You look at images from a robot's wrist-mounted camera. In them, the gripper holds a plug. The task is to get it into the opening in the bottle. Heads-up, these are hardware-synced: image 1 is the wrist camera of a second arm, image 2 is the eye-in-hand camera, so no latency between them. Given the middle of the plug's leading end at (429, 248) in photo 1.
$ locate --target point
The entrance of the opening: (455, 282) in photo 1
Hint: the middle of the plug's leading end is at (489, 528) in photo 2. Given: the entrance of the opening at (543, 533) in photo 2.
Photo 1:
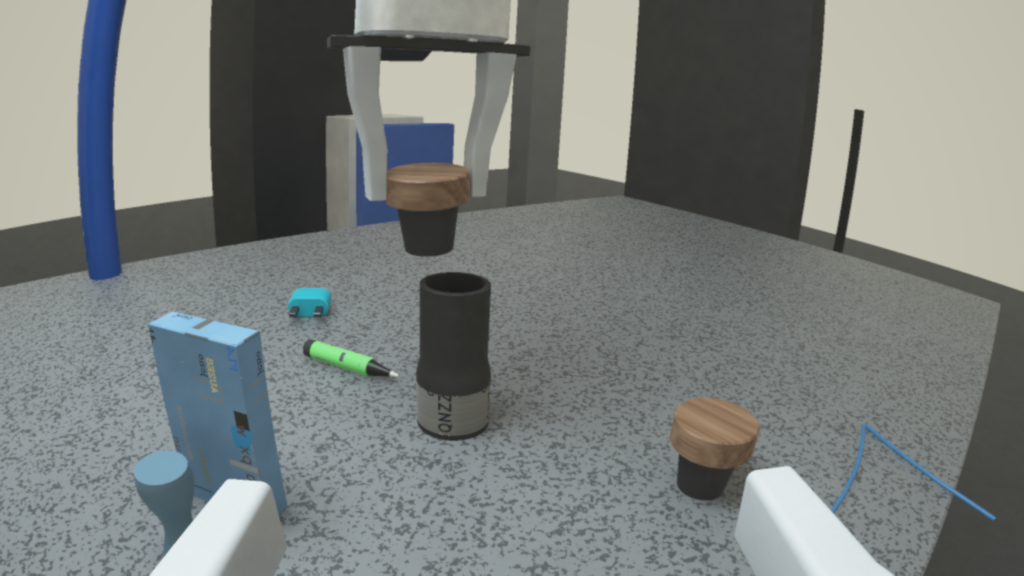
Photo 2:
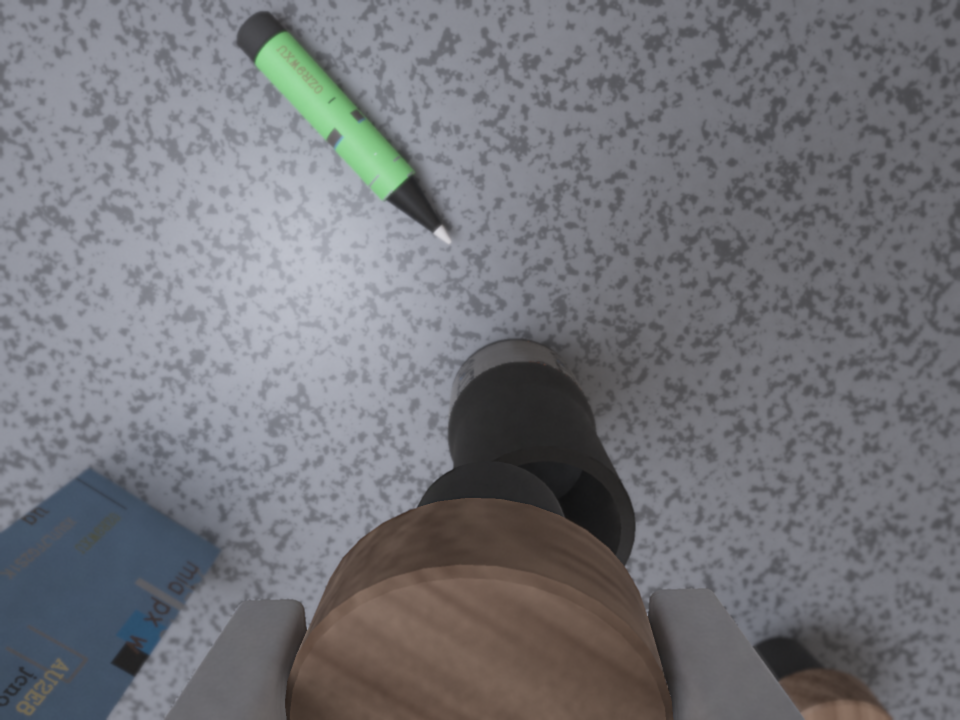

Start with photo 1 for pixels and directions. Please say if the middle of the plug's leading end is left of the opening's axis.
yes
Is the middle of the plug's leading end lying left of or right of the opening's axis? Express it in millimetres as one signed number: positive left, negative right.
15.2
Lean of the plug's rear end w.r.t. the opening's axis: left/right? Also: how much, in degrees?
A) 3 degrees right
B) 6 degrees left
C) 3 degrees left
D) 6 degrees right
C
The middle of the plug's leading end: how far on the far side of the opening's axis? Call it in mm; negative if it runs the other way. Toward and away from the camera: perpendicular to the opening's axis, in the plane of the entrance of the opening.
7.5
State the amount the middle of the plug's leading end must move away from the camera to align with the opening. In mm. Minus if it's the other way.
-7.5
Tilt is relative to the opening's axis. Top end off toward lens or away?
toward
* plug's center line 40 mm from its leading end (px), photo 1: (427, 179)
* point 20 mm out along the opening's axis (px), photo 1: (456, 248)
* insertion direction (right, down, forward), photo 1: [-0.05, 0.94, 0.33]
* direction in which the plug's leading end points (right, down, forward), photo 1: [-0.02, 0.91, 0.40]
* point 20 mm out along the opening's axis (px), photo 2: (554, 589)
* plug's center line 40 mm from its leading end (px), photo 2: (478, 704)
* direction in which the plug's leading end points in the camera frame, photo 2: [0.05, -0.32, 0.95]
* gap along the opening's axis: 18.0 mm
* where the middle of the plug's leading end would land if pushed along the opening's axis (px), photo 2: (486, 485)
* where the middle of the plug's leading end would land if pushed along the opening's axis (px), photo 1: (428, 278)
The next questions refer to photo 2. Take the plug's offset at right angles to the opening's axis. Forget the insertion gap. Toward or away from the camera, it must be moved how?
Away from the camera
